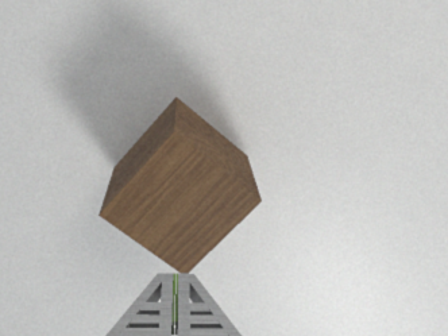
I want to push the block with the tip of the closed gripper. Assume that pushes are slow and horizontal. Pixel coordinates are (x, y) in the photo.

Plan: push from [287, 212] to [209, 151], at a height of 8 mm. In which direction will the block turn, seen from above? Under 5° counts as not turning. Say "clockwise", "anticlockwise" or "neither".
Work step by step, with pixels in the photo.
In the photo, it goes mostly left.
The center of mass is at [180, 182]. Projected to the push's height, it's at [180, 166].
The push's line passes above the center of mass.
Pushing left, above the center of mass, turns it counterclockwise.
Answer: anticlockwise
